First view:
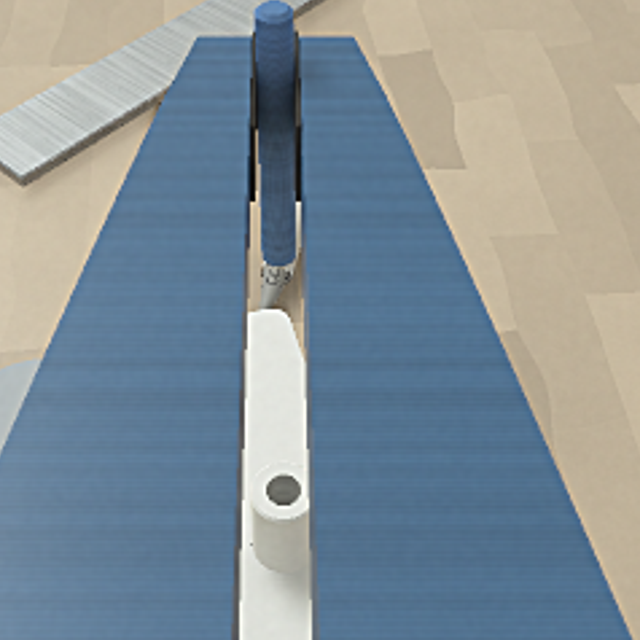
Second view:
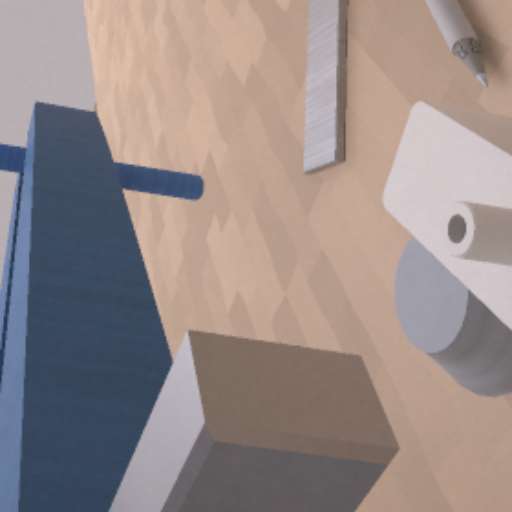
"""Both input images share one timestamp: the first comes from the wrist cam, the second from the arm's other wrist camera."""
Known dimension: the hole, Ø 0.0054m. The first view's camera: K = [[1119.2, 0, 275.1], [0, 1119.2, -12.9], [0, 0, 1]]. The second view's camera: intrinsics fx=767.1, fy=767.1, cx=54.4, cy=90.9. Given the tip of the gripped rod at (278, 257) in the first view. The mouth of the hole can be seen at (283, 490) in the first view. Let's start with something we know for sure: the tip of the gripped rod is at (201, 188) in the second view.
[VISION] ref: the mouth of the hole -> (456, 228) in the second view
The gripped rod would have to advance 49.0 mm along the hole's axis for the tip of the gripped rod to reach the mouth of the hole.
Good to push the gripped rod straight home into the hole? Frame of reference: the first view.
Yes. It's lined up and straight, so guide it straight in.
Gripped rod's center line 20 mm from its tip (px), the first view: (276, 138)
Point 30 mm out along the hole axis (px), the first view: (280, 356)
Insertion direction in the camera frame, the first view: [0.02, 0.86, 0.52]
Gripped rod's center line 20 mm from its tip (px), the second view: (91, 171)
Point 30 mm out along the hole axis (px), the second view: (302, 204)
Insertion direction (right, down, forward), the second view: [0.98, 0.16, 0.10]
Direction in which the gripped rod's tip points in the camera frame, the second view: [0.98, 0.16, 0.10]
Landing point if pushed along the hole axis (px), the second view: (456, 228)
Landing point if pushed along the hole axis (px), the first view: (284, 489)
